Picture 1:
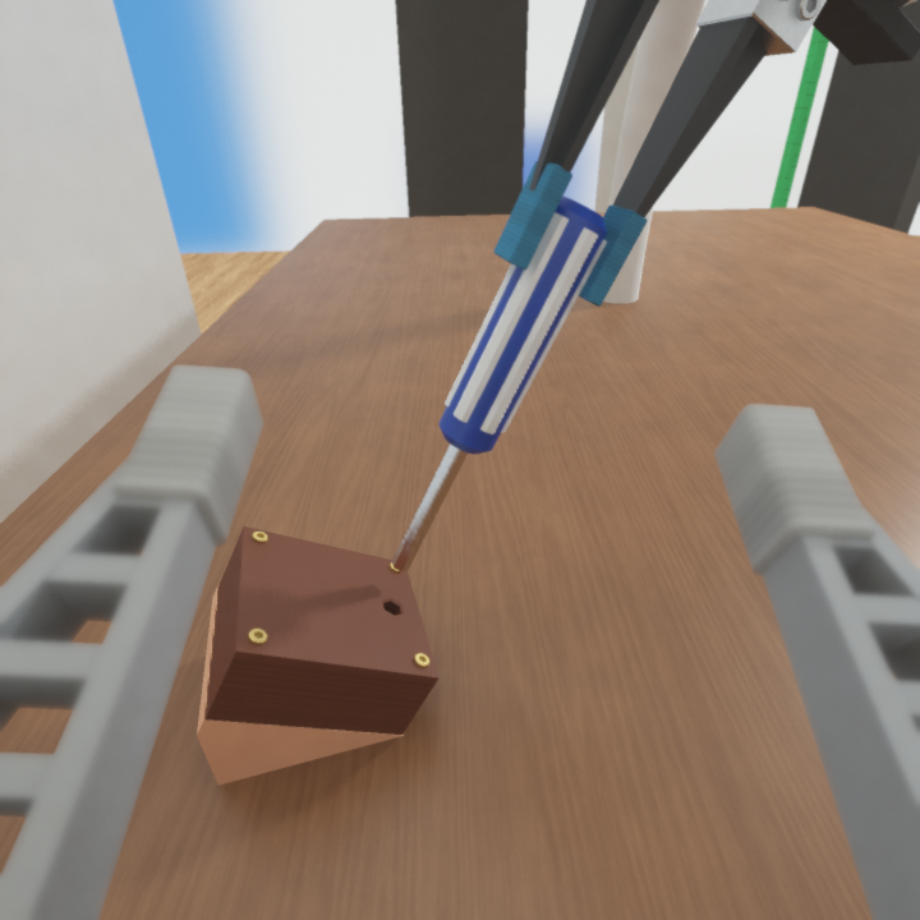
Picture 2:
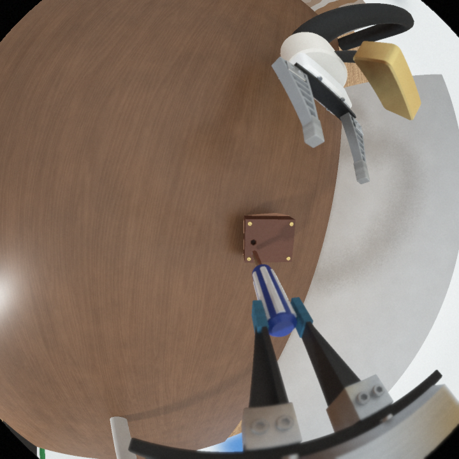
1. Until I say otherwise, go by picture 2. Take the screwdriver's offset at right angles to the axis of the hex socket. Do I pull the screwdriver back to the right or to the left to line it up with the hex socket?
right
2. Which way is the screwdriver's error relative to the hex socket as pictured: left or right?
Left
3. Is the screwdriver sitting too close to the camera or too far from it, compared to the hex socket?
Too far
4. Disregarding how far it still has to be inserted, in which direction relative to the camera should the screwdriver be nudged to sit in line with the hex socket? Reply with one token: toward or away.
toward
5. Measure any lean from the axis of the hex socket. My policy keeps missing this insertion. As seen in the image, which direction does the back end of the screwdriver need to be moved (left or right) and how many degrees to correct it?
Left, 1.9 degrees
